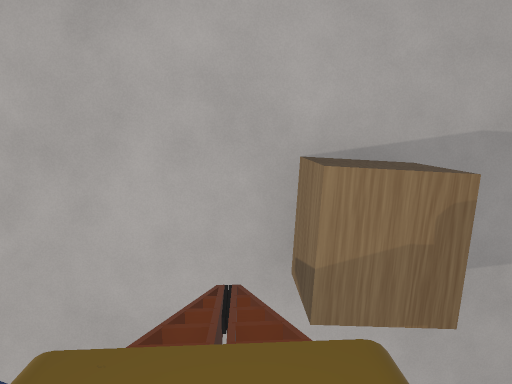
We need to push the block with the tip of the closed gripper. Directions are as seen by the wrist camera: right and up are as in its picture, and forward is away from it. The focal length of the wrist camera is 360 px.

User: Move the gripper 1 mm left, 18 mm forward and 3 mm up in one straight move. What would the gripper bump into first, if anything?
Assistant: Nothing

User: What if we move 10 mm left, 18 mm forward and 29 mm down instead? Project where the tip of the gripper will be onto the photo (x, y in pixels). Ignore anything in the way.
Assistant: (208, 344)

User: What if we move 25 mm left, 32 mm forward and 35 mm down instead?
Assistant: (183, 344)
